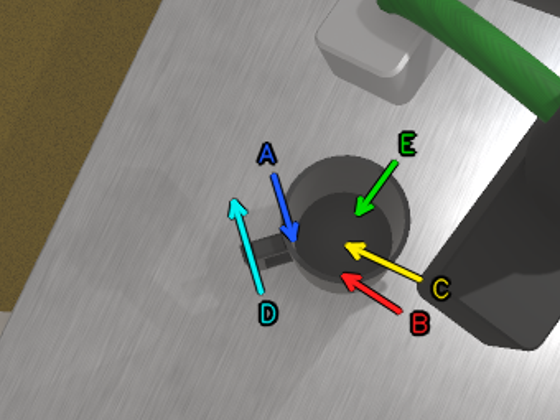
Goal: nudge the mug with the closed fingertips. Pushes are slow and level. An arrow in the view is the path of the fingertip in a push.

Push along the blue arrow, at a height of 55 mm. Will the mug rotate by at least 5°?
Yes
